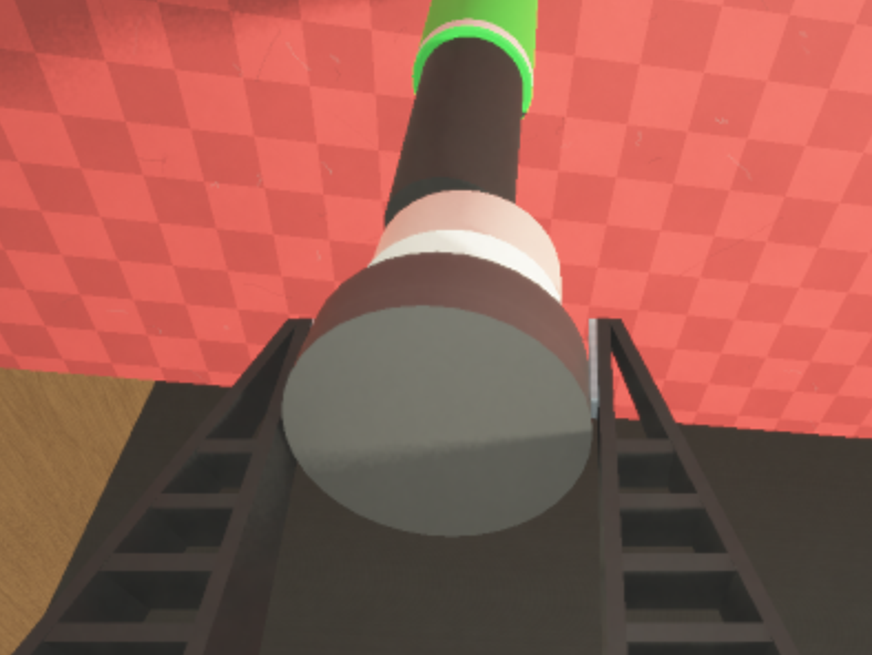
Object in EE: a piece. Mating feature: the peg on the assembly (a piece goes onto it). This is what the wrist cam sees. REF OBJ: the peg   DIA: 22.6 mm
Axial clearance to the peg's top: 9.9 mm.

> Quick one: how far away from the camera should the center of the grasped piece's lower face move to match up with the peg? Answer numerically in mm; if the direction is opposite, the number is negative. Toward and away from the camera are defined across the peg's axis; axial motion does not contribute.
-0.5
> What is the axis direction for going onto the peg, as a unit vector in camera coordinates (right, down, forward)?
[0.00, -0.75, 0.66]
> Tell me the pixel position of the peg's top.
(448,232)
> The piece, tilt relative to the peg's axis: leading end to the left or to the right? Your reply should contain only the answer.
right
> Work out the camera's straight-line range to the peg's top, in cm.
13.8 cm
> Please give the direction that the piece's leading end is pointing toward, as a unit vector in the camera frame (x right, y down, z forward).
[-0.01, -0.62, 0.79]
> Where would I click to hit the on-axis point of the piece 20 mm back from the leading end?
(456,344)
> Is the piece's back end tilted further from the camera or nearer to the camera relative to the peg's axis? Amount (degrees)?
nearer, 10°
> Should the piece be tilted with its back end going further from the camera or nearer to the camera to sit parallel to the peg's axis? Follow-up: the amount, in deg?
further, 10°
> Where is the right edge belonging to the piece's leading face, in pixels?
(558,292)
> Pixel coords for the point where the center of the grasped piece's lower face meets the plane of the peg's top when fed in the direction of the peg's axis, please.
(473,239)
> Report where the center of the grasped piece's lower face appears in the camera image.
(468,275)
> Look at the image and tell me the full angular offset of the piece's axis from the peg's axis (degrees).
10°
